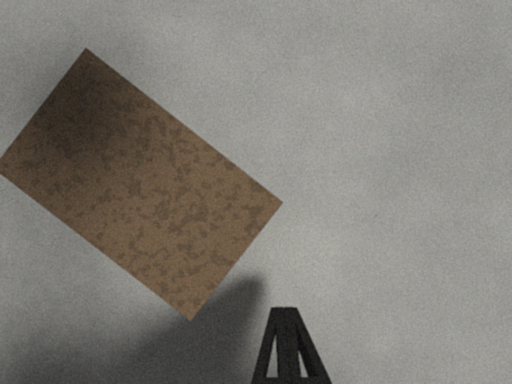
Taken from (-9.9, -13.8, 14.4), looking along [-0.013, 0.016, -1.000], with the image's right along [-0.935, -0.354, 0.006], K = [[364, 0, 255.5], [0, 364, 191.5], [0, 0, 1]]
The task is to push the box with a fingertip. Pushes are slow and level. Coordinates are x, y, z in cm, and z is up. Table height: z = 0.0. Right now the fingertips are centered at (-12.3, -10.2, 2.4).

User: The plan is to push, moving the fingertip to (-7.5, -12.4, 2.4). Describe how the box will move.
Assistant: It slides along with almost no turn.

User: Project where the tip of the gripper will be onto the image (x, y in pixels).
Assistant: (173, 198)
